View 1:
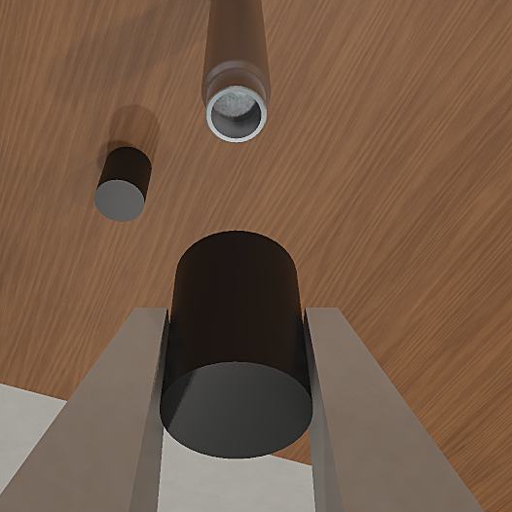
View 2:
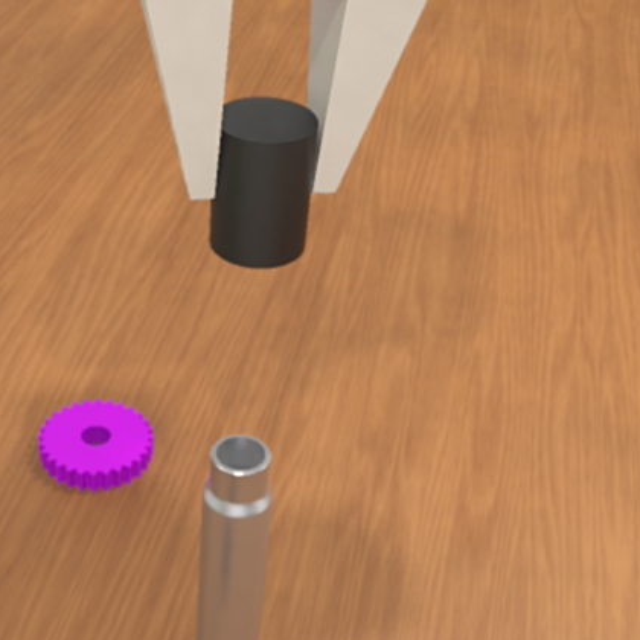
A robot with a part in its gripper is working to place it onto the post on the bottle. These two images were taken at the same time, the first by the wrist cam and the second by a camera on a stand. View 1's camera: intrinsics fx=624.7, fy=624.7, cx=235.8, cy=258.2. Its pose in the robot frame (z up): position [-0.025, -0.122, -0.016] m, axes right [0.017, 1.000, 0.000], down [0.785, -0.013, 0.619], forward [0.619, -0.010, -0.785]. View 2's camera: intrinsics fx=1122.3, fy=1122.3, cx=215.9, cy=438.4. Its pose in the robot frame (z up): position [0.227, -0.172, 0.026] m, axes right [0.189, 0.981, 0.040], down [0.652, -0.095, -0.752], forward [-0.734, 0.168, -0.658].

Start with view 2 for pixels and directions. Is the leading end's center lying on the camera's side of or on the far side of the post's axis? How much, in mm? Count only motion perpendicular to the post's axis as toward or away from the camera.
camera's side, 0.9 mm
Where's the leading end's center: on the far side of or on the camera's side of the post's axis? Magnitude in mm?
camera's side, 0.9 mm
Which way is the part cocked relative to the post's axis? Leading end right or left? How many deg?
0.0°
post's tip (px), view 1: (236,115)
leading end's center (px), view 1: (236,278)
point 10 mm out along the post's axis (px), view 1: (236,136)
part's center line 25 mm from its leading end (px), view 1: (236,405)
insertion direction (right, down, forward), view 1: [0.00, -0.62, 0.79]
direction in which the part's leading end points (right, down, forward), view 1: [0.00, -0.62, 0.79]
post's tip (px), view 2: (240,453)
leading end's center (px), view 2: (257,243)
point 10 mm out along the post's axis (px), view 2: (243,420)
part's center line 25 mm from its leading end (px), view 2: (265,126)
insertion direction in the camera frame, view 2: [-0.04, 0.75, 0.66]
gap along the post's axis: 56.9 mm
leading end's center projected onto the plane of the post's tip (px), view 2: (241,455)
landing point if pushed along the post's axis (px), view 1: (236,119)
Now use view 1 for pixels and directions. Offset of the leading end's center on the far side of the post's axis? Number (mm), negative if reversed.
0.9
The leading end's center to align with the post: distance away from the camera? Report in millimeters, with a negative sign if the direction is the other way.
-0.9
